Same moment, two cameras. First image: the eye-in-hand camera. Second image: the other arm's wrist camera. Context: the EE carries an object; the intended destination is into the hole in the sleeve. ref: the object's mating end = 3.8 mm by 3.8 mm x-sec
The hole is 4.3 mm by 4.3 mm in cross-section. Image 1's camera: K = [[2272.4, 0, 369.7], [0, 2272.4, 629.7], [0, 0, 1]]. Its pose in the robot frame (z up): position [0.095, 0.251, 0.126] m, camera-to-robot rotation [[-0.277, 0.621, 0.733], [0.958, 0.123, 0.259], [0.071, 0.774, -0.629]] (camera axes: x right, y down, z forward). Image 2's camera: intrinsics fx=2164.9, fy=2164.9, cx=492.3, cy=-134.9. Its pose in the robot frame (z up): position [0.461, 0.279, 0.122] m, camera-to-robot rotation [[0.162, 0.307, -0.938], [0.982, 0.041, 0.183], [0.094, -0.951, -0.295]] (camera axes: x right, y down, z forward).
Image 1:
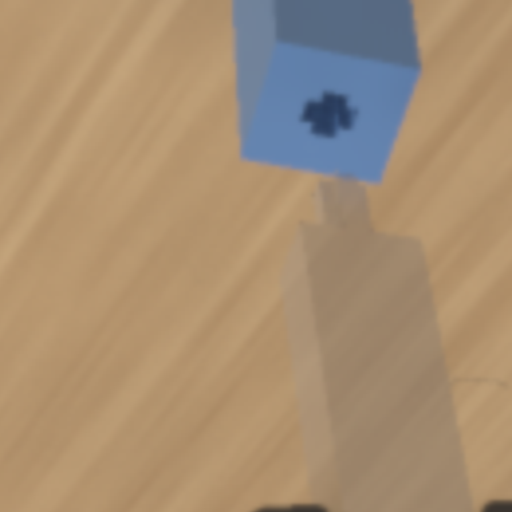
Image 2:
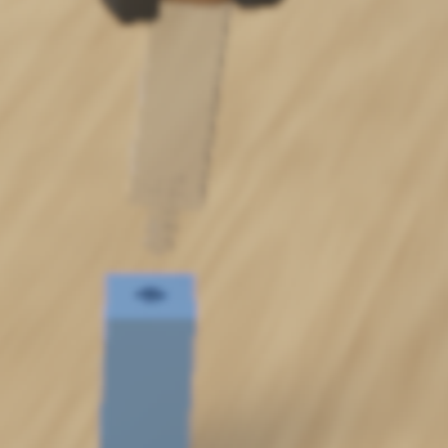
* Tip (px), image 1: [339, 190]
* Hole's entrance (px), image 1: [329, 115]
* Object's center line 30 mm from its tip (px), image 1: [388, 484]
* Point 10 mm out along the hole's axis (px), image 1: [337, 197]
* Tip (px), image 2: [158, 247]
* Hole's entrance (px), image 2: [150, 294]
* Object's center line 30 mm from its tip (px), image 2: [186, 39]
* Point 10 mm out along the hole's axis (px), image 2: [154, 226]
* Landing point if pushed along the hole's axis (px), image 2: [155, 299]
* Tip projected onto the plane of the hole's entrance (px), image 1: [333, 128]
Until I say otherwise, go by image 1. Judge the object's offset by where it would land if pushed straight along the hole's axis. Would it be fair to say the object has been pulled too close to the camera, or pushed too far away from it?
pushed
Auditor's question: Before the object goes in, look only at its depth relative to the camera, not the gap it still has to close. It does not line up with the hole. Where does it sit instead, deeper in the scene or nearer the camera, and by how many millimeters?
Deeper in the scene, 1.4 mm
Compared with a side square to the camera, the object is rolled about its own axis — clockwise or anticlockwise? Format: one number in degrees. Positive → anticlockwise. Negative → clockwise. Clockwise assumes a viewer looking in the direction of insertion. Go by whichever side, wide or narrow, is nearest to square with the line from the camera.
-24
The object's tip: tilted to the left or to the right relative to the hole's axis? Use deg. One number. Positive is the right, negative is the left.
-3
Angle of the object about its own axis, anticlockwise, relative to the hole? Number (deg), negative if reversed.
-1
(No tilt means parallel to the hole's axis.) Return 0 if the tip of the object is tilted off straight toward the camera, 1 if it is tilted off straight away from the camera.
0
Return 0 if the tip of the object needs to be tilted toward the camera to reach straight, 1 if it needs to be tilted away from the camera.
1
